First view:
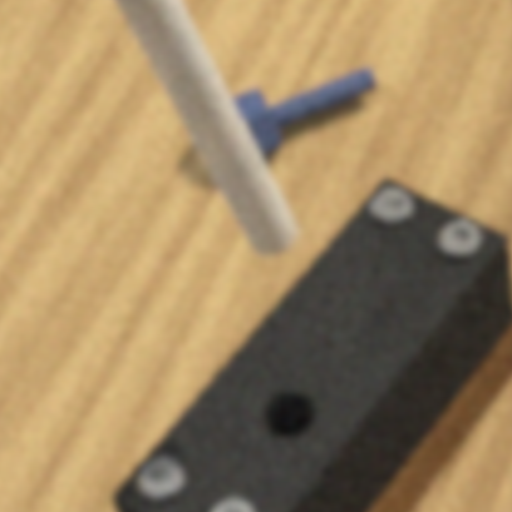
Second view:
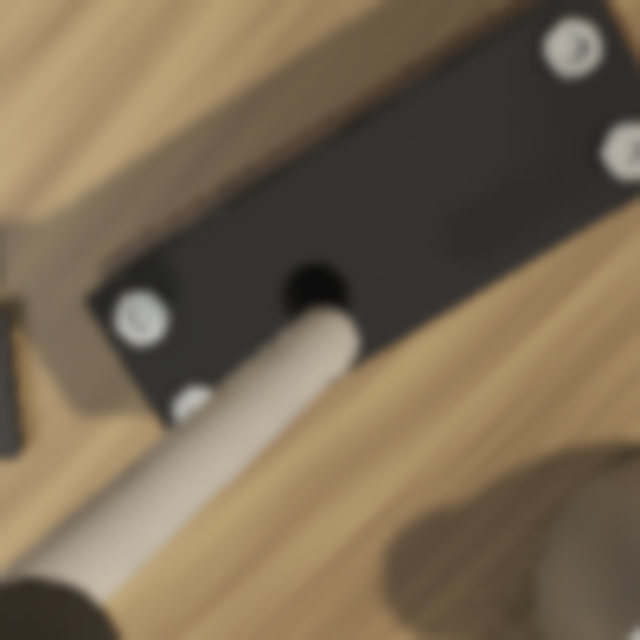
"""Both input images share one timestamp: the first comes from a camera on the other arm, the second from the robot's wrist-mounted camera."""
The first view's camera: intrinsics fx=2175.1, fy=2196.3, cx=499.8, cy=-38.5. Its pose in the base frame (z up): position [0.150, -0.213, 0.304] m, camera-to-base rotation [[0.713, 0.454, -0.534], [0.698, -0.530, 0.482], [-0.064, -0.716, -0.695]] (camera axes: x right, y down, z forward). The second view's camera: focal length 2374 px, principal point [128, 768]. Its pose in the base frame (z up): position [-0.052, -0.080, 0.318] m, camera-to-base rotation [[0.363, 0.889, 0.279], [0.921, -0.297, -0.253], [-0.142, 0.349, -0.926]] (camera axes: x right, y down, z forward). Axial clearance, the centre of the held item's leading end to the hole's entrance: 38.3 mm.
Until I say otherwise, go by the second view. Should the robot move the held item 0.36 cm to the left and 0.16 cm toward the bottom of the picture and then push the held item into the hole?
Not yet. Swing the held item's back end 10° to the right and 2° toward the top of the picture, pivoting on its tip. Then make that move, and push it straight in.
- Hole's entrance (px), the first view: [289, 414]
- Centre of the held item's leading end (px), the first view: [273, 234]
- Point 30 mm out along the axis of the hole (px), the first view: [260, 290]
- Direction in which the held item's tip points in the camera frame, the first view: [0.21, 0.62, 0.76]
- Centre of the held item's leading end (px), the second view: [324, 342]
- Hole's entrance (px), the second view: [315, 296]
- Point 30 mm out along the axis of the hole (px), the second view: [295, 342]
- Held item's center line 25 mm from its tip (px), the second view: [261, 399]
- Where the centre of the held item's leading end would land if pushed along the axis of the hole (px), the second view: [345, 283]
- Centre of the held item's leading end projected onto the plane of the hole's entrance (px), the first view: [307, 397]

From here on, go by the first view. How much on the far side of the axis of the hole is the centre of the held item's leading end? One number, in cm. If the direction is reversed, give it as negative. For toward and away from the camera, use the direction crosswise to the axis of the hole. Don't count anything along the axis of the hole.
0.22

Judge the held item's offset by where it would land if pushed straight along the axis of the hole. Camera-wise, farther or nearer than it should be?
Farther
